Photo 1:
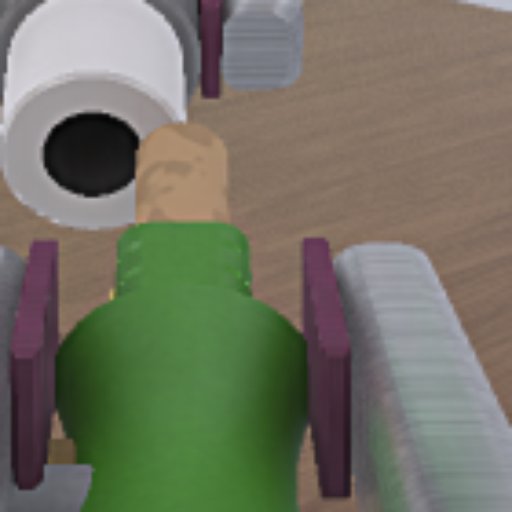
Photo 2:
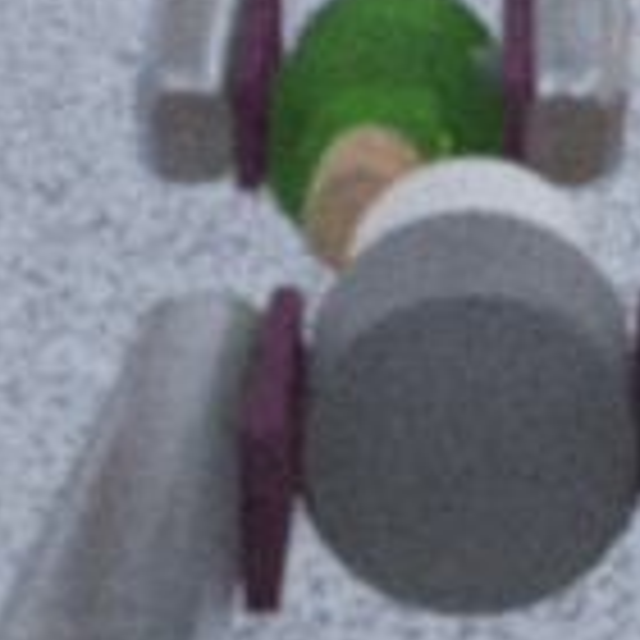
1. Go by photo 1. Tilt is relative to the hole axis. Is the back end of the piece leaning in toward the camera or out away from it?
away
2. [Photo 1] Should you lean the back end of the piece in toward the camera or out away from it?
toward
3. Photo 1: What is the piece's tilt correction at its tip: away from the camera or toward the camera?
The tip needs 5.0° away from the camera.
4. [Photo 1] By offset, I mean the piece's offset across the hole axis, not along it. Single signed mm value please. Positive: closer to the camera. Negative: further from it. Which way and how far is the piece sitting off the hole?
2.0
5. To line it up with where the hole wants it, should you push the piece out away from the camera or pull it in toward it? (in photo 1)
Push out
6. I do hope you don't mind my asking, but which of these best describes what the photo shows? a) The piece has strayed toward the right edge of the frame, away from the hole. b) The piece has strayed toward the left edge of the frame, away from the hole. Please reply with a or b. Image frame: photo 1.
a
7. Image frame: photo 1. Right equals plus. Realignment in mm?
-6.6 mm
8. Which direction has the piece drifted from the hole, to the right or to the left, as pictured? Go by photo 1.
It has drifted to the right.
